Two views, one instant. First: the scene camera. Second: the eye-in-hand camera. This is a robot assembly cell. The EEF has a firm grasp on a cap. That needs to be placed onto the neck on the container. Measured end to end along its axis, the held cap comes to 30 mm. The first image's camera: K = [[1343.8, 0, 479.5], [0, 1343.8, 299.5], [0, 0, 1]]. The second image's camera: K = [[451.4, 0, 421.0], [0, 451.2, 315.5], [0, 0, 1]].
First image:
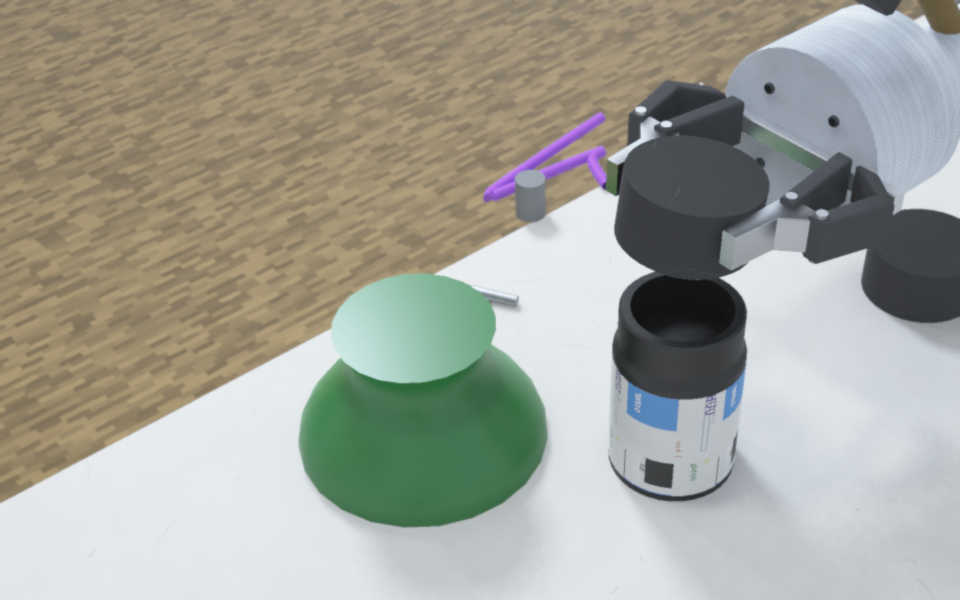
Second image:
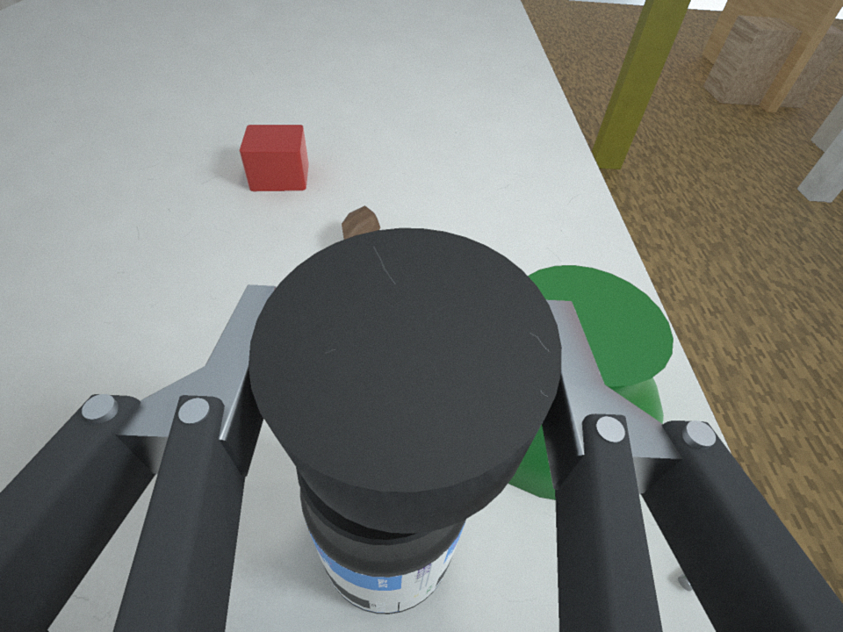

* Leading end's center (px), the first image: (683,236)
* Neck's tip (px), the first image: (682,306)
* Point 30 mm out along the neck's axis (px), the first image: (687,249)
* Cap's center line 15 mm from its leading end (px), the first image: (690,206)
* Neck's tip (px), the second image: (387,447)
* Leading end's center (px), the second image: (409,403)
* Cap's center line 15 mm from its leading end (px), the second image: (407,372)
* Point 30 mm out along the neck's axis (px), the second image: (386,392)
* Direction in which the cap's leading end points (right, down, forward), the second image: [0.00, 0.59, 0.80]
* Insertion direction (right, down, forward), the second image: [-0.05, 0.67, 0.74]
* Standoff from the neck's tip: 31.6 mm
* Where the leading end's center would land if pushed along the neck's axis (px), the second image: (405,460)
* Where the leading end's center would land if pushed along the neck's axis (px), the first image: (679,296)
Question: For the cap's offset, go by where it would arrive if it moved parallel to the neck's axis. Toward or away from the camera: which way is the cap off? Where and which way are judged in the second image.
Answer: Toward the camera
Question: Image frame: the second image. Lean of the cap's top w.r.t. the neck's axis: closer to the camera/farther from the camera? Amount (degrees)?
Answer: 5 degrees closer
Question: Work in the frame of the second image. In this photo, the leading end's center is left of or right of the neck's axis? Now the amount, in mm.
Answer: 5.5 mm right
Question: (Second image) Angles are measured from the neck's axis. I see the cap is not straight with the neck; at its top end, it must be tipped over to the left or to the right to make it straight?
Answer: It must be tipped to the right.
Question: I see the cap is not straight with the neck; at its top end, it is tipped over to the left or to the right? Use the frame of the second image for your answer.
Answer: It is tipped to the left.
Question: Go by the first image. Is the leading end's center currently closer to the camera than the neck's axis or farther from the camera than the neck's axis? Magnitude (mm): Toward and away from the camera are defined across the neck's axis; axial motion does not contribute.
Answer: 6.6 mm farther
